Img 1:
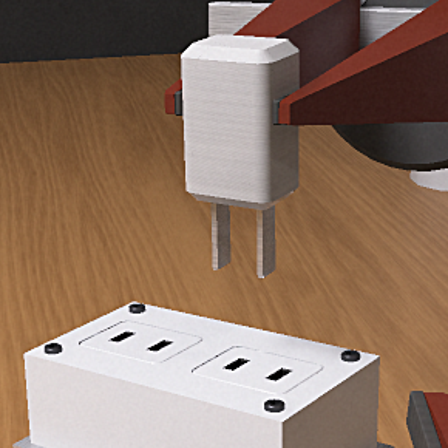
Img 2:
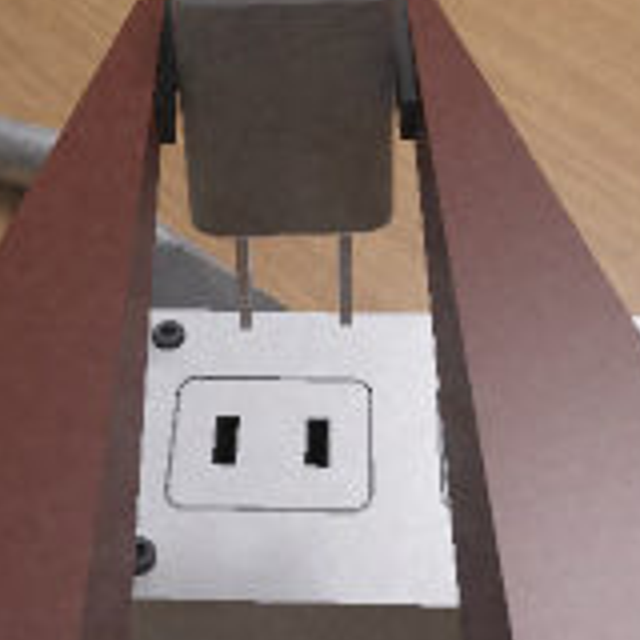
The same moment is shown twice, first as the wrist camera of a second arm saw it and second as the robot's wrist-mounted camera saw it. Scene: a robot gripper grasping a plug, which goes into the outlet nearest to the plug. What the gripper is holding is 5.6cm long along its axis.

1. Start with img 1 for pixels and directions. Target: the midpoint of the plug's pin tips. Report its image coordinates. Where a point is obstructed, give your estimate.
(244, 270)
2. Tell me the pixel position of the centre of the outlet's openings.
(257, 369)
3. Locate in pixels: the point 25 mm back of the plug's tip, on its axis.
(242, 172)
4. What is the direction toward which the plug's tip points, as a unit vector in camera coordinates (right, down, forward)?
[0.05, 0.91, 0.42]
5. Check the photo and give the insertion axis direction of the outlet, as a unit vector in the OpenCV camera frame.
[0.04, 0.92, 0.38]
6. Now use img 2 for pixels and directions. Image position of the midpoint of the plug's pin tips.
(296, 312)
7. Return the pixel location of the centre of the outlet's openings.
(271, 441)
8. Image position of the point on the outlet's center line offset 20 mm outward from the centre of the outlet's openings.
(268, 342)
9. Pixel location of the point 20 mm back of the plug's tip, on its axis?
(291, 192)
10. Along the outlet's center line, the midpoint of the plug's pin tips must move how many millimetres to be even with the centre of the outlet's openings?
26 mm
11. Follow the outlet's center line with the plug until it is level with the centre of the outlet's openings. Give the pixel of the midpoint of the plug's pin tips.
(298, 441)
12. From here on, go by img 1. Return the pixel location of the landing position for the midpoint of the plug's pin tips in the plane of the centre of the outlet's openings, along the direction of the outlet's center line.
(244, 366)
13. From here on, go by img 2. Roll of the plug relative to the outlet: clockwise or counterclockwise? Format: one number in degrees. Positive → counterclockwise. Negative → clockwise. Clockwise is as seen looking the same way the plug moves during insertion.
3
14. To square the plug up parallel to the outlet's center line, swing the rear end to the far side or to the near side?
near side
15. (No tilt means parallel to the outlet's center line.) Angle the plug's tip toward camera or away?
away
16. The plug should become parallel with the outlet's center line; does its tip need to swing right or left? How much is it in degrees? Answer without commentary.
1° left
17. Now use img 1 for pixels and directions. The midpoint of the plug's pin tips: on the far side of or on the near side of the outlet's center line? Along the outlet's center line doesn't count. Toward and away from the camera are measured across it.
far side
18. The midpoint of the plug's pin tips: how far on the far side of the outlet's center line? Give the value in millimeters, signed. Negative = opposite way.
2
